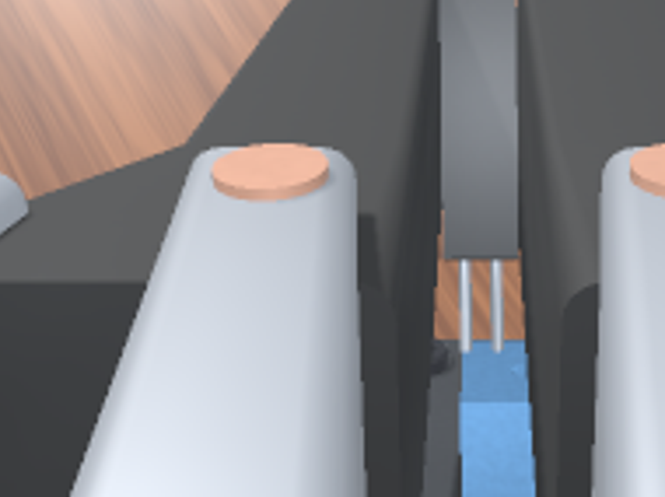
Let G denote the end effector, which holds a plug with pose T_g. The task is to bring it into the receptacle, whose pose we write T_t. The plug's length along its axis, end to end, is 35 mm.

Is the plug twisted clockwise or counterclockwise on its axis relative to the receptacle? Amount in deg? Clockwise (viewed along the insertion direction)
Hard to tell from this view: somewhere between 14° clockwise and 23° counterclockwise. I'd look again from closer, or from another side.
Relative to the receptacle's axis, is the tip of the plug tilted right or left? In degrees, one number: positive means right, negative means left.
+1
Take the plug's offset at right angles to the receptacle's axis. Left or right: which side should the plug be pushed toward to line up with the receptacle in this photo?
right
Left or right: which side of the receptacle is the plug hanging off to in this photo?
left
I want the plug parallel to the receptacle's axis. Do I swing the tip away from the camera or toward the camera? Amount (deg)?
away, 18°
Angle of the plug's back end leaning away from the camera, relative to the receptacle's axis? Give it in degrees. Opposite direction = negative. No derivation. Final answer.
+18
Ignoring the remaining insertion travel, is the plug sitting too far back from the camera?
No.
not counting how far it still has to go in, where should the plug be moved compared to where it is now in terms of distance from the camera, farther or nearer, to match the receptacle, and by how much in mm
farther, 6.0 mm
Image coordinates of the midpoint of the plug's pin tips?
(481, 349)
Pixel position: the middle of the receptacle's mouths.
(534, 370)
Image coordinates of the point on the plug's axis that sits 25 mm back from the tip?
(478, 41)
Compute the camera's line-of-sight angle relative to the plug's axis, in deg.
79°
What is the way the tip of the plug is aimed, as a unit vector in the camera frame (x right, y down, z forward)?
[0.01, 1.00, -0.01]
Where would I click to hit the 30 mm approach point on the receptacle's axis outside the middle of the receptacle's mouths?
(540, 35)
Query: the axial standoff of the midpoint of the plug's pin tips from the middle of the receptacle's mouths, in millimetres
5.3 mm
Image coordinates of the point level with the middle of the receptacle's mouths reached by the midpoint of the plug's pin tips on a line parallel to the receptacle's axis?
(481, 407)
